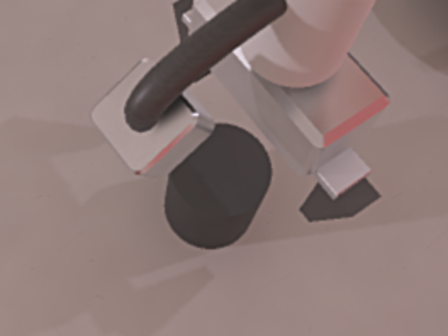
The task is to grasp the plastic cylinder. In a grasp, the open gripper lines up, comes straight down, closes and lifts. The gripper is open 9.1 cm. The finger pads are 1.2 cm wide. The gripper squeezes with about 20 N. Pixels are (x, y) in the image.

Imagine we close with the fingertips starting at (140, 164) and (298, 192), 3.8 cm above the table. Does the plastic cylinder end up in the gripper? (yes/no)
yes
